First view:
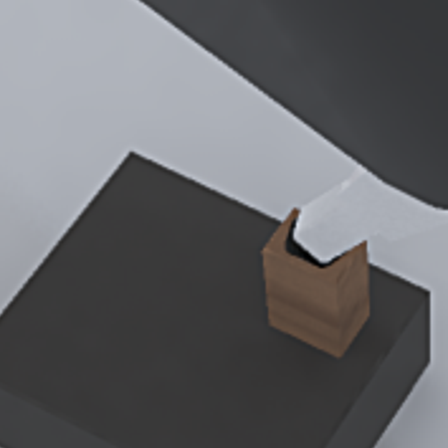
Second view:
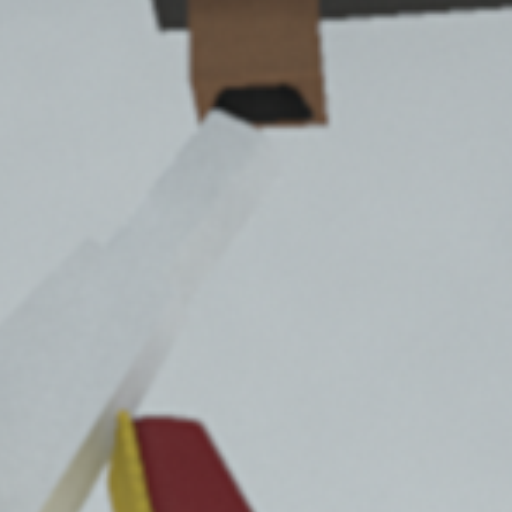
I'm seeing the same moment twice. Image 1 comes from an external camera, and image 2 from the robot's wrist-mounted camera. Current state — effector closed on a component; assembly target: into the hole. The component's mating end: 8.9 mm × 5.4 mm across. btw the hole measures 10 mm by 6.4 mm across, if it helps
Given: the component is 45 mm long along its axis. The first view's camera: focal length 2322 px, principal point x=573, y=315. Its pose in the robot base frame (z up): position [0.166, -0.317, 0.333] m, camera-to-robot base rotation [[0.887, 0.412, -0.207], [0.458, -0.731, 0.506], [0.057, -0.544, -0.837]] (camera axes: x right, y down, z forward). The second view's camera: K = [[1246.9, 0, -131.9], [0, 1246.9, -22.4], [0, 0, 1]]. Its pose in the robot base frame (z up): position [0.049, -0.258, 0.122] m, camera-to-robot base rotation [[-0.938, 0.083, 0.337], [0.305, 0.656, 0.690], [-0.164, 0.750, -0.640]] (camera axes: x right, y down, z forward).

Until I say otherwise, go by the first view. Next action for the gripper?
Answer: Tilt the component's tail end 27 deg left and 20 deg away from the camera, pivoting on its tip. Shift the component 2 mm away from the camera. Then slide it straight in.
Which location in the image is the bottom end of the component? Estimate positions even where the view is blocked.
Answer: x=316, y=238
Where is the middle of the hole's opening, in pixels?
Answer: x=314, y=244
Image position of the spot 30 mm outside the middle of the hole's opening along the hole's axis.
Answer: x=307, y=121
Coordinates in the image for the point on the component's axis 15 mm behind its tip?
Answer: x=363, y=210
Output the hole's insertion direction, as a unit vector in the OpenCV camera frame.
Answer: [-0.06, 0.54, 0.84]
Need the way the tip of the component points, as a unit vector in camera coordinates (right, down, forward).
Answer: [-0.53, 0.23, 0.81]
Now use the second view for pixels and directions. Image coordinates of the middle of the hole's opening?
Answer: x=259, y=105
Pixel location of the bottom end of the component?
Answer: x=243, y=136
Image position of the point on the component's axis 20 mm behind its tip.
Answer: x=125, y=293
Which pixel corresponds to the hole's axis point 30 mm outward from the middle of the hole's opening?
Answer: x=272, y=391
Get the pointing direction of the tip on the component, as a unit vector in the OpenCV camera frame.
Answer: [0.65, -0.68, 0.35]
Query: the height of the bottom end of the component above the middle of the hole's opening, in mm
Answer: 5
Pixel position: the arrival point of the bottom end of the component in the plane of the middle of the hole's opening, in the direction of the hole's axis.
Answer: x=241, y=95
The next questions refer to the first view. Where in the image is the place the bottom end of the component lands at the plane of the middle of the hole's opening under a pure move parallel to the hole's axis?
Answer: x=317, y=256
